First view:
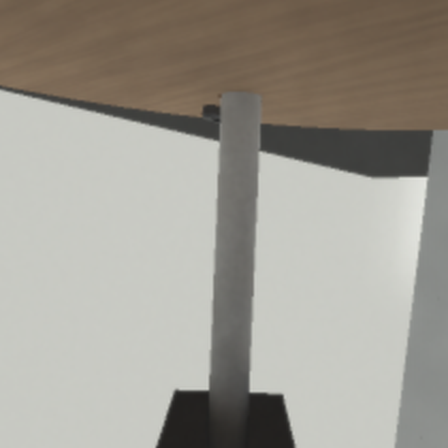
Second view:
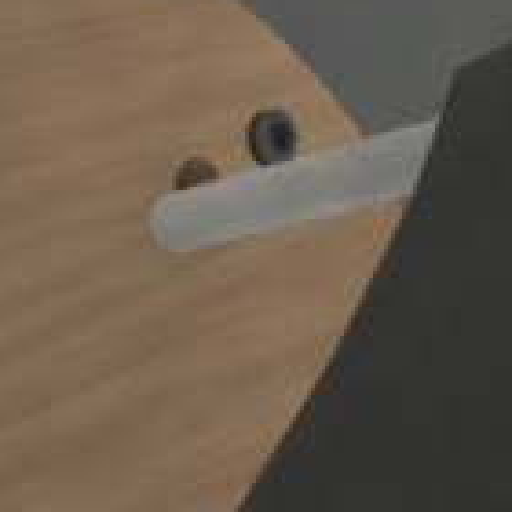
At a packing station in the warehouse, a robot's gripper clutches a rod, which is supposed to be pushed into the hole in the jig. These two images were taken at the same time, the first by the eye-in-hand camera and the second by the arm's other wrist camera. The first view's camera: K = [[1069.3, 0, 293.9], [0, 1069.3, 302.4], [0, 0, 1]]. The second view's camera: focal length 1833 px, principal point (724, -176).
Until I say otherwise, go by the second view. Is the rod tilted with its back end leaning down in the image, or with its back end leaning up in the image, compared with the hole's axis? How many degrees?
Up, 3.7°
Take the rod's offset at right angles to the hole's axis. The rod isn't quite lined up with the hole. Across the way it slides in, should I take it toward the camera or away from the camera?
away
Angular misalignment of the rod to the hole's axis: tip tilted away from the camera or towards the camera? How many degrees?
Away, 2.4°
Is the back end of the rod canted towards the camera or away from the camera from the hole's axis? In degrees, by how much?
Towards, 2.4°
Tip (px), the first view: (241, 95)
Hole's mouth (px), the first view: (239, 98)
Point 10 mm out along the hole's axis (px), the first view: (228, 195)
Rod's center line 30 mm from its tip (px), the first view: (228, 396)
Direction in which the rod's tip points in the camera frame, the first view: [0.04, -1.00, -0.01]
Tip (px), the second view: (173, 223)
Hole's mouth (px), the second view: (199, 191)
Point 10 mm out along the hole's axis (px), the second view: (307, 171)
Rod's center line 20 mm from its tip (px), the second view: (389, 165)
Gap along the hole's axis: 0.3 mm
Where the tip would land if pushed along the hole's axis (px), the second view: (171, 223)
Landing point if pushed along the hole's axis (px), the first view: (242, 93)
